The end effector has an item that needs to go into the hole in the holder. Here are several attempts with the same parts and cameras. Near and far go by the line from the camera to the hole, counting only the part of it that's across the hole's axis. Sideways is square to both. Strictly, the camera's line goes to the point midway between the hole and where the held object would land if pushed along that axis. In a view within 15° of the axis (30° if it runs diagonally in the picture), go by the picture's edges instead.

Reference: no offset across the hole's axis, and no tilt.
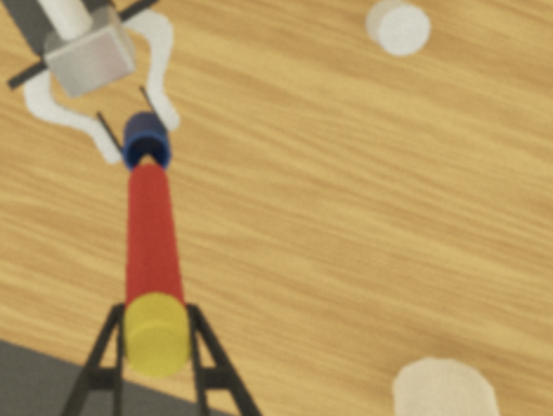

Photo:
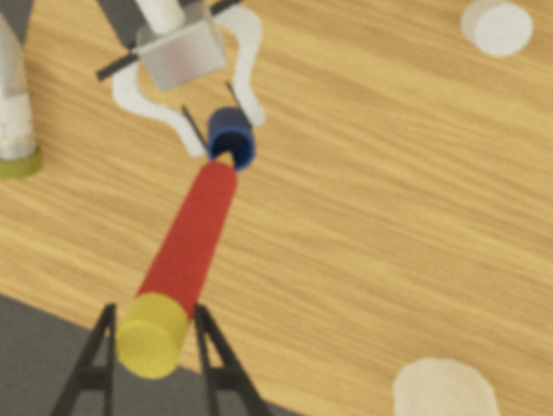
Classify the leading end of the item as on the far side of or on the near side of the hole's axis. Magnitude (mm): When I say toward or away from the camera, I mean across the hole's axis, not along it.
2.1 mm to the near side
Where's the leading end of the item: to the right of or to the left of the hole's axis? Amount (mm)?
1.3 mm left
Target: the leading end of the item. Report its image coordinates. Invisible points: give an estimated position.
[228, 152]
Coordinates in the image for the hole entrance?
[231, 150]

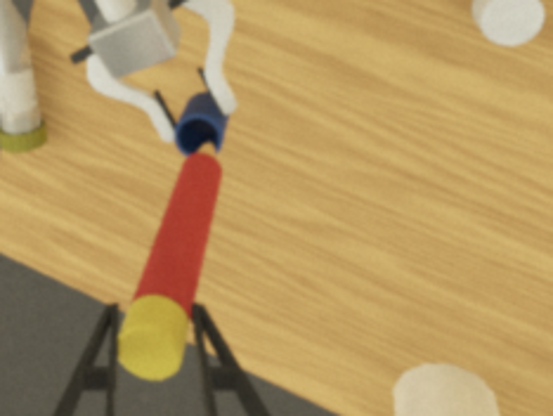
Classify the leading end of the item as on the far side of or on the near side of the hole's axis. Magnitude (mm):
1.8 mm to the near side
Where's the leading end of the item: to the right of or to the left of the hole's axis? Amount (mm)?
6.2 mm right
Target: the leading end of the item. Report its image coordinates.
[210, 142]
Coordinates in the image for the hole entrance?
[198, 137]

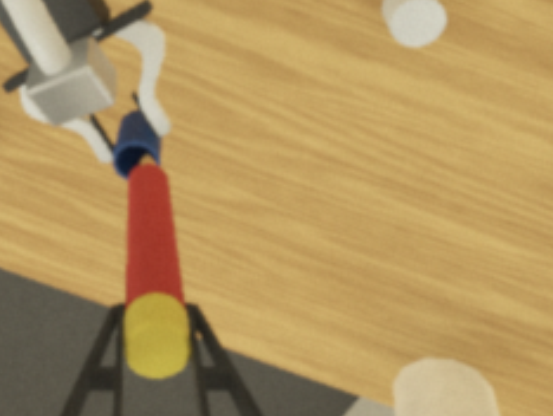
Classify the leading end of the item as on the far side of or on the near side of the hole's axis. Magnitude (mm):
9.0 mm to the near side
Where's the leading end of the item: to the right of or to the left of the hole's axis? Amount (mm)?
5.0 mm right
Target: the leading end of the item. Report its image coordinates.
[147, 155]
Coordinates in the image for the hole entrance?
[135, 162]

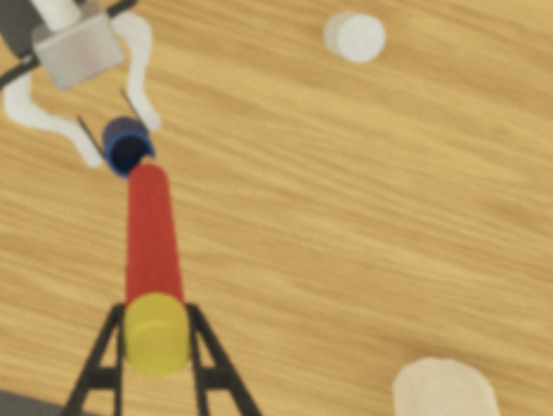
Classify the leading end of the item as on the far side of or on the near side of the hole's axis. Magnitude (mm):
3.3 mm to the far side
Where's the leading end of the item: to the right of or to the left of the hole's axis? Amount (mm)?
7.2 mm right
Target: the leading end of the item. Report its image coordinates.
[147, 155]
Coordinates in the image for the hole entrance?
[130, 155]

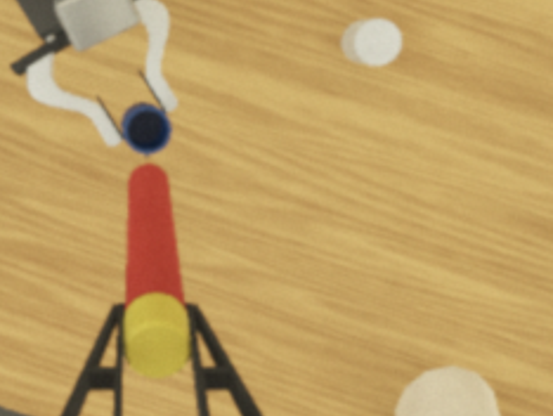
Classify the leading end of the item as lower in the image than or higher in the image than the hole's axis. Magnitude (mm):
11.5 mm lower
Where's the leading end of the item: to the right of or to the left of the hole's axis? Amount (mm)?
0.9 mm left
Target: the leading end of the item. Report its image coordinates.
[147, 155]
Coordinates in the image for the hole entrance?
[147, 130]

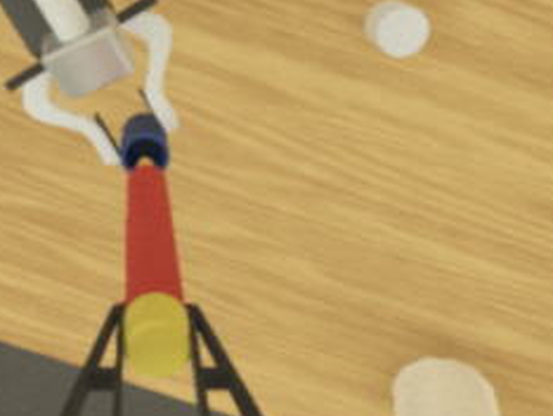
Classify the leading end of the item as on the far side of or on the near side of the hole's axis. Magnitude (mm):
0.1 mm to the far side
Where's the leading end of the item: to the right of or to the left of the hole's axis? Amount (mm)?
0.1 mm left
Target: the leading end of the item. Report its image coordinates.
[145, 157]
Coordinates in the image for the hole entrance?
[145, 157]

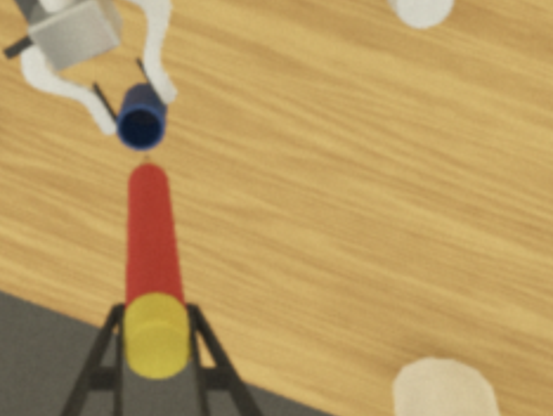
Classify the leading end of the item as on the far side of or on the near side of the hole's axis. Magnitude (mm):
12.6 mm to the far side
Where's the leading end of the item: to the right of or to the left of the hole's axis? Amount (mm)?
5.3 mm right
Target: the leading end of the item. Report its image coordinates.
[147, 155]
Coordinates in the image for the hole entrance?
[140, 128]
